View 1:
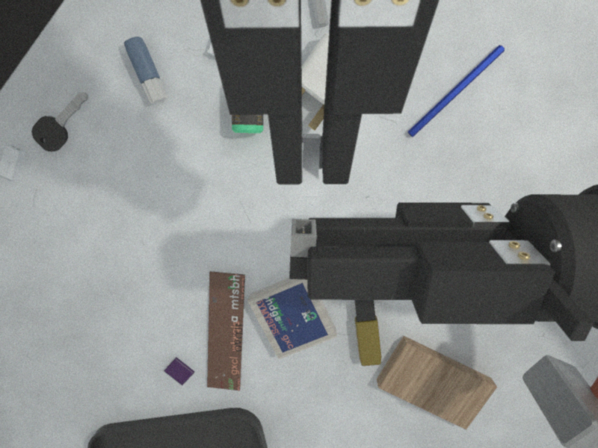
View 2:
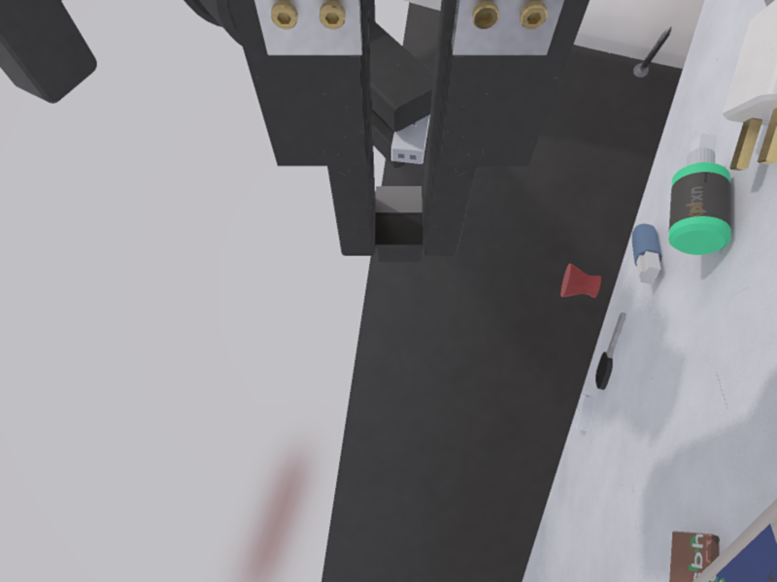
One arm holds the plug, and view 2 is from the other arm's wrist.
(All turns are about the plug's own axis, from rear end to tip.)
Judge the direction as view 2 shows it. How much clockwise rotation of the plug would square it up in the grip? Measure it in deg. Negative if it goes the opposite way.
0

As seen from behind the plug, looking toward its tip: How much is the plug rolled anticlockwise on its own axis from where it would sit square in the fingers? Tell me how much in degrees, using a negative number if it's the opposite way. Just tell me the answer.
0

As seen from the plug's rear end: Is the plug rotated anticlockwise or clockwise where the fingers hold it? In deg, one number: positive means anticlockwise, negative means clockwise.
0

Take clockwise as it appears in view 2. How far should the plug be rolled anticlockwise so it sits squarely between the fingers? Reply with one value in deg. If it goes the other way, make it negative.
0
